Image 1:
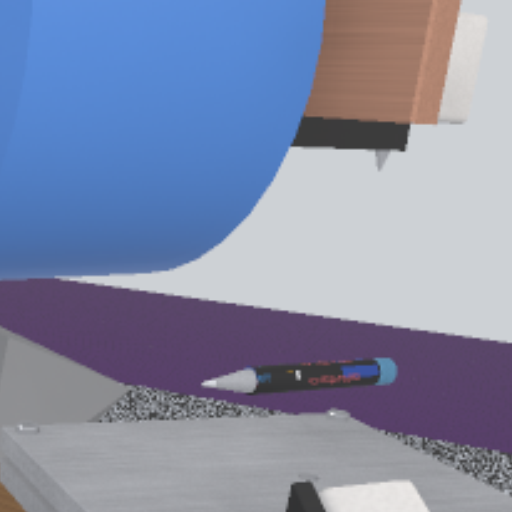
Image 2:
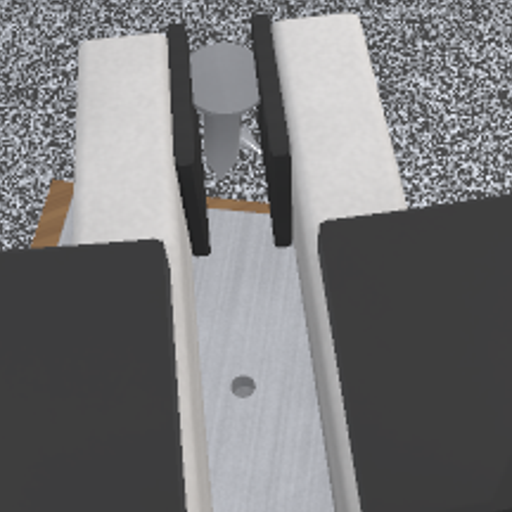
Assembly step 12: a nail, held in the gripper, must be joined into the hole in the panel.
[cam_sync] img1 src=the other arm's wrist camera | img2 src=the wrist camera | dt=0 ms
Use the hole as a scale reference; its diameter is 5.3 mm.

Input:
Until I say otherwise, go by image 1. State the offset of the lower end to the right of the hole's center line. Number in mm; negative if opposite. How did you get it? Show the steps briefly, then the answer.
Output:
Lower end at (379, 170), hole at (308, 477)
Gap along the axis ≈ 74.1 mm
Pushed straight in, it lands at (323, 476)
Its miss has a component of 14.9 px right
Scale that way ≈ 4.19 px/mm
Offset = 14.9 / 4.19 = 3.6 mm
So: 3.6
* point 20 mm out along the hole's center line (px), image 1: (322, 400)
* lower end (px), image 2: (220, 178)
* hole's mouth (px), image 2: (243, 386)
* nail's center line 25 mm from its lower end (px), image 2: (223, 84)
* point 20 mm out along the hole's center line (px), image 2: (237, 350)
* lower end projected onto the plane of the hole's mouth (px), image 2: (246, 368)

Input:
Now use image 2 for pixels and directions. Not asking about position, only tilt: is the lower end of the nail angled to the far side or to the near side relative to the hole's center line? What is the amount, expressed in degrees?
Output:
far side, 7°

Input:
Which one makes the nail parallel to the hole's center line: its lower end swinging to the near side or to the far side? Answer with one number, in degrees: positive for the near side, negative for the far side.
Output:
7
